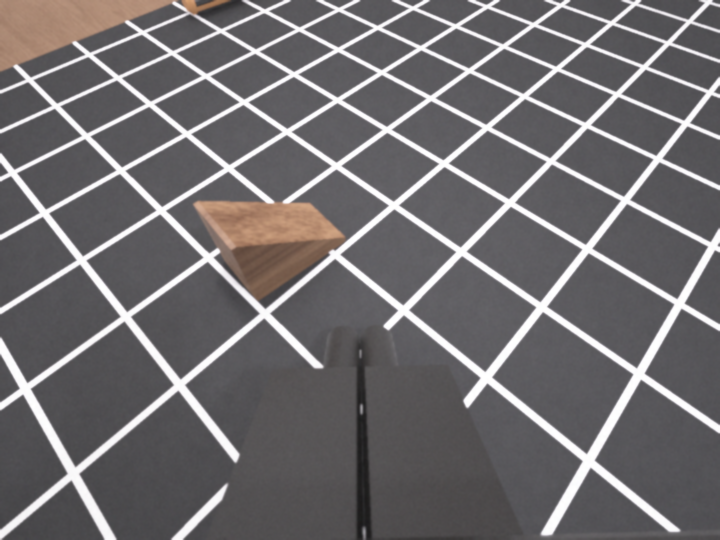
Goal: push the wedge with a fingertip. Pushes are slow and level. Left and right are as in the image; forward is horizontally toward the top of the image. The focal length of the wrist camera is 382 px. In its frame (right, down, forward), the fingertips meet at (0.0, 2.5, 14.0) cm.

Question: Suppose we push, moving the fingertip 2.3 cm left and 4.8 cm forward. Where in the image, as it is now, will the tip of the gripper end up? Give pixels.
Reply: (306, 234)

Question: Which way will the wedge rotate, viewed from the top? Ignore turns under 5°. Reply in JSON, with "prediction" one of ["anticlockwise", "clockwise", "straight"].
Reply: {"prediction": "anticlockwise"}

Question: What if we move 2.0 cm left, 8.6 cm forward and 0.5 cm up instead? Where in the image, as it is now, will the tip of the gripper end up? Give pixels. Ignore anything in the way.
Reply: (318, 164)
